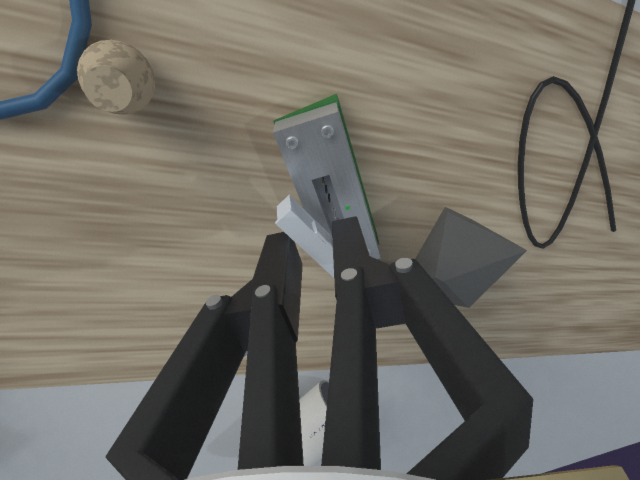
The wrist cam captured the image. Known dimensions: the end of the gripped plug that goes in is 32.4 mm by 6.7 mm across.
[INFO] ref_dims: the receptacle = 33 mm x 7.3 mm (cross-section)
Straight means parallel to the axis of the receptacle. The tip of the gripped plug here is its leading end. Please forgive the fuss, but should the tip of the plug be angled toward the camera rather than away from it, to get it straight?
Yes
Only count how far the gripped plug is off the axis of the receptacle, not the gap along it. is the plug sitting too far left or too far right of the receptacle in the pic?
too far left
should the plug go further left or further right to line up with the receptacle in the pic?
further right
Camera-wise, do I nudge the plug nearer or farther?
nearer
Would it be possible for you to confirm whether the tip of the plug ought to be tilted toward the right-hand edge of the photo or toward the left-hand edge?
It ought to be tilted toward the right-hand edge.
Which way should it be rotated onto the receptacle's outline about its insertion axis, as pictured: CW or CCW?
CW
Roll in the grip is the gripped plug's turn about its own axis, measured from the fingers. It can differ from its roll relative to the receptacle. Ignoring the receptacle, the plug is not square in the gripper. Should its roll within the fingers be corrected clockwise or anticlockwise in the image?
Clockwise
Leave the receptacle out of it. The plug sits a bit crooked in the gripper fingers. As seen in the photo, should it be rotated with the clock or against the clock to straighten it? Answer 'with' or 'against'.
with
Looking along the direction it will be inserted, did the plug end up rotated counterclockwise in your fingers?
Yes
